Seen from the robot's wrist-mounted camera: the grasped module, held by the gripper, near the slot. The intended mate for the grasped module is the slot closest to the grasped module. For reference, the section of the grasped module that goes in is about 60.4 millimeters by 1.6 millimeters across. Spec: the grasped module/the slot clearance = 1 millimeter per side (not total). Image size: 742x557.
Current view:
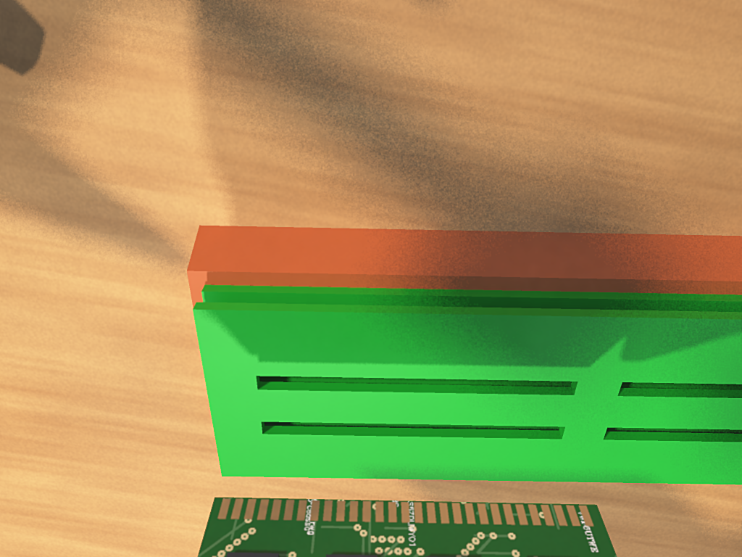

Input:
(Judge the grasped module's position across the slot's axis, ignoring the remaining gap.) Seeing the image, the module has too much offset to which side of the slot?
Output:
The left
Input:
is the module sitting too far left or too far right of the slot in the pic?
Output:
too far left
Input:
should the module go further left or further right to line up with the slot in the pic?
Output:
further right
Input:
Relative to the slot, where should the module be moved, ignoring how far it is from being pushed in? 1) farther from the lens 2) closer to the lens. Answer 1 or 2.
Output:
2
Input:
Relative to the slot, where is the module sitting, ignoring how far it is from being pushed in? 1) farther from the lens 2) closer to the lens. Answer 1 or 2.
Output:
1
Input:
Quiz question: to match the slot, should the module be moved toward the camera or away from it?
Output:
Toward it
